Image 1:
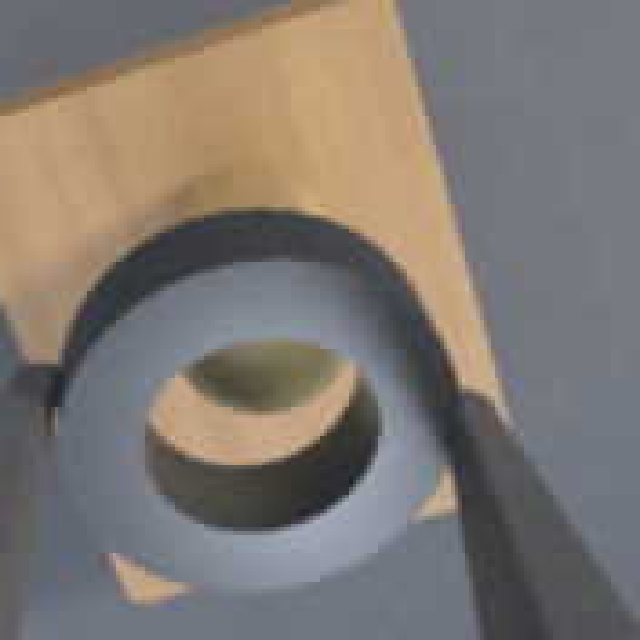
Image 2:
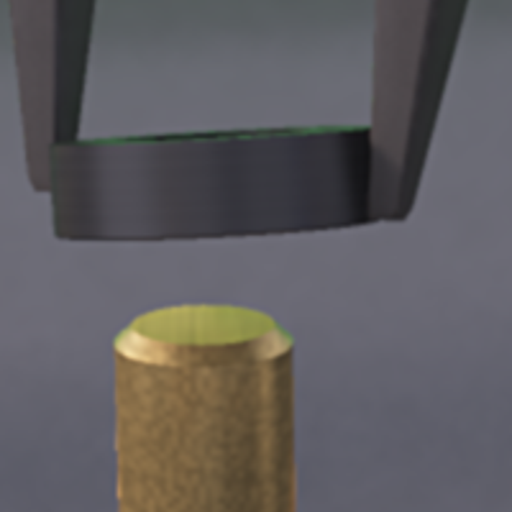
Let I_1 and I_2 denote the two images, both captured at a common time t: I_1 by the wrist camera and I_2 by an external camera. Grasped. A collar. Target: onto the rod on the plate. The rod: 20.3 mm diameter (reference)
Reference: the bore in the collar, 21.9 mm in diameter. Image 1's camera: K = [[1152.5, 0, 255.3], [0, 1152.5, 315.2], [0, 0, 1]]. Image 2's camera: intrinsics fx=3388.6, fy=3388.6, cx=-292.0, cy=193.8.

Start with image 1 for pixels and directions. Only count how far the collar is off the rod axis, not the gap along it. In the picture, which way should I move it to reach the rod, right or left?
right

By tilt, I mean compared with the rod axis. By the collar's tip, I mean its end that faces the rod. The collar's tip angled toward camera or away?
toward

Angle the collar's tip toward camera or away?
away

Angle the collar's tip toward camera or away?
away

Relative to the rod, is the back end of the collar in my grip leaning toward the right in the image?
Yes

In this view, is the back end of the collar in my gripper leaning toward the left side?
No
